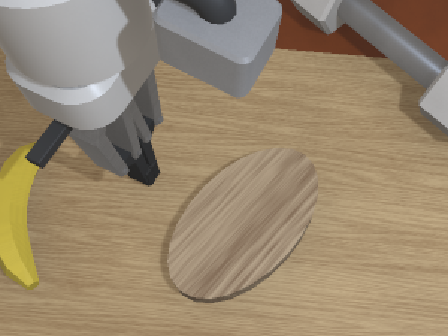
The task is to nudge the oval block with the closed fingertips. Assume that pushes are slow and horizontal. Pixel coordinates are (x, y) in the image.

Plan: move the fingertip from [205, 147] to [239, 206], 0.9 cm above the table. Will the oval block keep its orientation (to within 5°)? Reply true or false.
true
